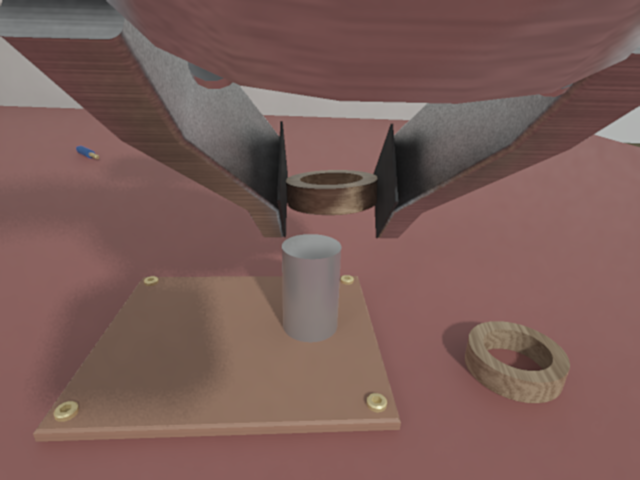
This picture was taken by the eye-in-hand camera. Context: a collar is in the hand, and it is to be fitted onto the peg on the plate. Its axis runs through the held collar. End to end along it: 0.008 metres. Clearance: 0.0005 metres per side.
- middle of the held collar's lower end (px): (331, 202)
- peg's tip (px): (311, 245)
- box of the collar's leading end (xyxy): [287, 192, 376, 215]
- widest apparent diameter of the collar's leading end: 90 px
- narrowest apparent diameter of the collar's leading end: 23 px
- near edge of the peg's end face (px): (310, 259)
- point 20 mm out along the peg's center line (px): (312, 186)
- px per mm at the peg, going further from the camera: 1.3
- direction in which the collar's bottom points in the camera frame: [0.03, 0.94, 0.33]
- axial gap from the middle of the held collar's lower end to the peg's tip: 12.6 mm
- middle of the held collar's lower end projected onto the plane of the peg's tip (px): (330, 238)
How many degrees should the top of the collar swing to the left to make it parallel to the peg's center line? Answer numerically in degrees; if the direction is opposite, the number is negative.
-3.5
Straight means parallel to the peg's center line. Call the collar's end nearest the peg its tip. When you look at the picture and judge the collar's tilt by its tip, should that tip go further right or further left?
The tip should go further left.
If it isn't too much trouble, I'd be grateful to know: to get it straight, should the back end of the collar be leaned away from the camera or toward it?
Toward
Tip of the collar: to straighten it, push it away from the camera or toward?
Away
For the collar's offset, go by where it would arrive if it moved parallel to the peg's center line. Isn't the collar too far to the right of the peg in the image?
Yes
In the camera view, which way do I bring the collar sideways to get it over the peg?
To the left
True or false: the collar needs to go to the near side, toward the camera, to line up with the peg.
True
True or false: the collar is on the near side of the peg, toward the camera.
False
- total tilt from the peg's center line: 5.2 degrees
